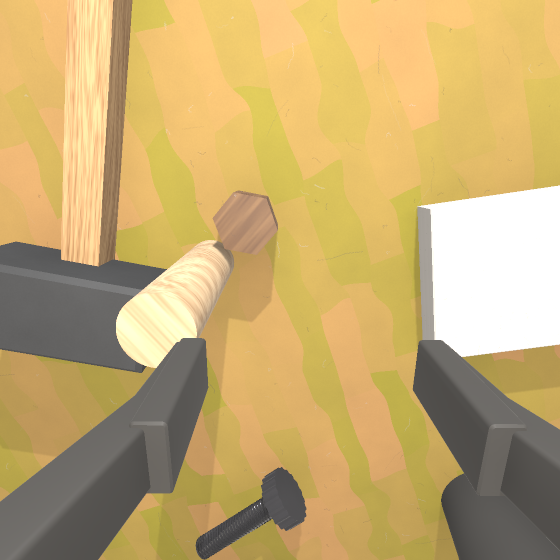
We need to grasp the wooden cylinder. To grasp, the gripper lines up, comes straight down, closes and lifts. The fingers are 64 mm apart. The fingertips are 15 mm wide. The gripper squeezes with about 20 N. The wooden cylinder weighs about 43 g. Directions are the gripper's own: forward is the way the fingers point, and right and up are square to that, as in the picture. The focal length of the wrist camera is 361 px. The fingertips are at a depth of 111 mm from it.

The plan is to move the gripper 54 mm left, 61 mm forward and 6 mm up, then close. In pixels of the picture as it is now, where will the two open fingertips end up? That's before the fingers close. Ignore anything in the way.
(116, 286) and (254, 287)

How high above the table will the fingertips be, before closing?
68 mm

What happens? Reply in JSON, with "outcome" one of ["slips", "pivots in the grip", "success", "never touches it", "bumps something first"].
{"outcome": "success"}

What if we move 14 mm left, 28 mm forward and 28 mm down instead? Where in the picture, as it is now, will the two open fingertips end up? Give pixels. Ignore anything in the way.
(190, 391) and (348, 392)

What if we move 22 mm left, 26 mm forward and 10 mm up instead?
(161, 302) and (333, 304)
